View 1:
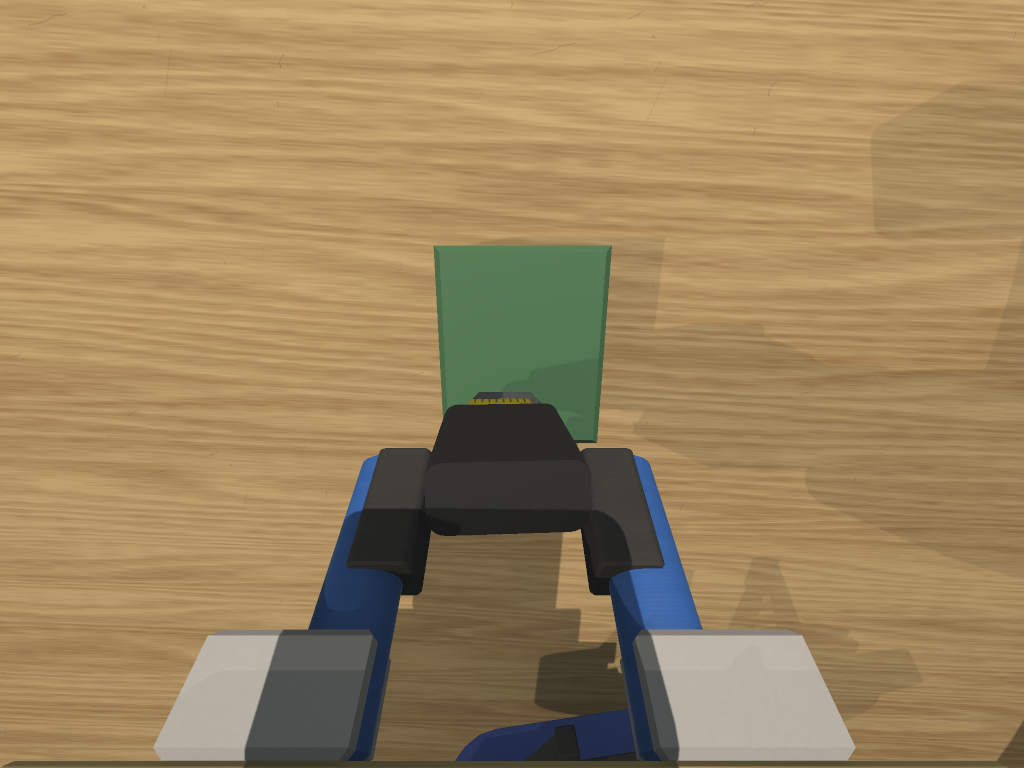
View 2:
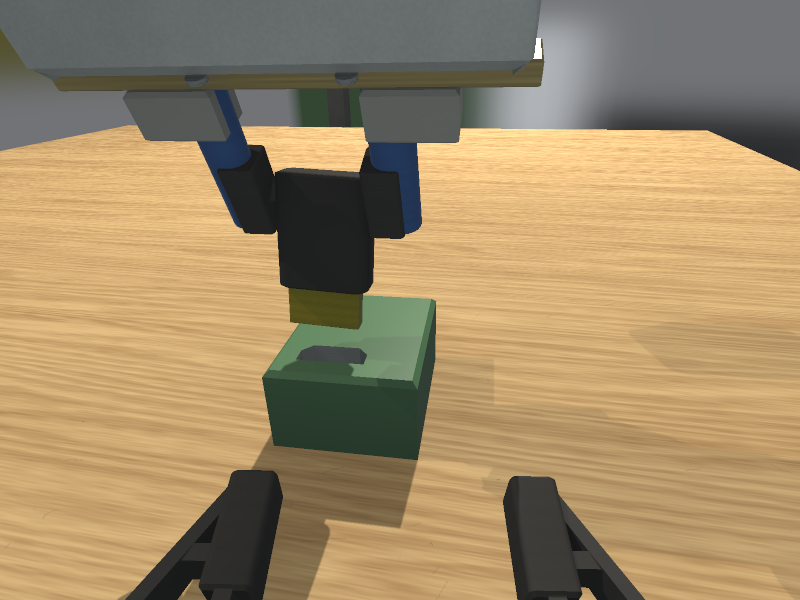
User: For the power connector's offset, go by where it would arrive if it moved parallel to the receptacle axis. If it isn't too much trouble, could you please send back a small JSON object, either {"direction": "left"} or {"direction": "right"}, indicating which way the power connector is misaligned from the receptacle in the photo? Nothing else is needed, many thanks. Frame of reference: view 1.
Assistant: {"direction": "left"}
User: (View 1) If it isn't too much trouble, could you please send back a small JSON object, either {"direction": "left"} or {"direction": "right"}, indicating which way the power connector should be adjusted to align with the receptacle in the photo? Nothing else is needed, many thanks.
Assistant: {"direction": "right"}
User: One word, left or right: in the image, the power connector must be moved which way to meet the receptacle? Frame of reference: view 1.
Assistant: right
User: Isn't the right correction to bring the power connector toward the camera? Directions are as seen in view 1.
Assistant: No
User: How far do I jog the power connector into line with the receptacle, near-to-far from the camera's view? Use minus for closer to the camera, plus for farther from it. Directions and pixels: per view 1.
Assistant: +1.9 mm
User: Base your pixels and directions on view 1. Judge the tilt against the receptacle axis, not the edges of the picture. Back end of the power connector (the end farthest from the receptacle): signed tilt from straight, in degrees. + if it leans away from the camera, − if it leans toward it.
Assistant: -4°
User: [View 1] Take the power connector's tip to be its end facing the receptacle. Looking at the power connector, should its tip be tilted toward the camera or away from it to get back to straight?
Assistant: toward
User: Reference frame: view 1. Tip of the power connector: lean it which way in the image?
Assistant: Right
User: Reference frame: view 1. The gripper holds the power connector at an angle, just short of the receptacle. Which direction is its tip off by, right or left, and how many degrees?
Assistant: Left, 3 degrees
